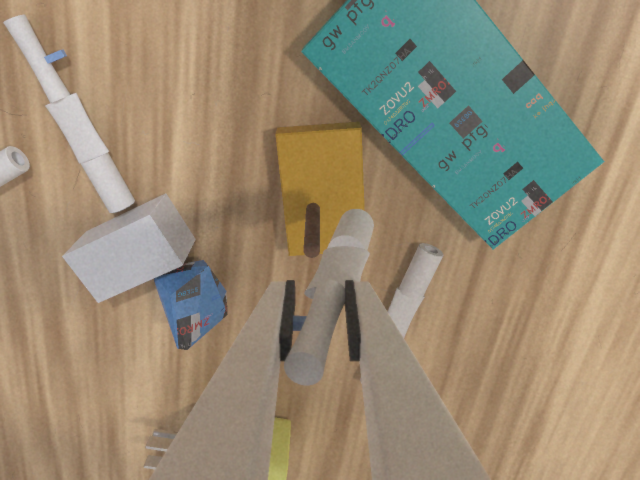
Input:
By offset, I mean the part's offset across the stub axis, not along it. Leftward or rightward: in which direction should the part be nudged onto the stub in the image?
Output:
Leftward
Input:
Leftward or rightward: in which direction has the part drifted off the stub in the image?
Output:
Rightward
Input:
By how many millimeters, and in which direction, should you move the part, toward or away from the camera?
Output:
9 mm away from the camera
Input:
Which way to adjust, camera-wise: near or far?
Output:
Far.
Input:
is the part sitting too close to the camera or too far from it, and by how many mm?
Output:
too close to the camera, 9 mm
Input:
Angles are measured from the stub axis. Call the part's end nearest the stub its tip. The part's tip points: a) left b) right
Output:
b
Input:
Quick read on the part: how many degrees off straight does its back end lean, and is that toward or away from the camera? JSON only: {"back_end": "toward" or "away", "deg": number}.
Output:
{"back_end": "toward", "deg": 2}
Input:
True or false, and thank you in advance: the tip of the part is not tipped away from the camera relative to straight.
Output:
False
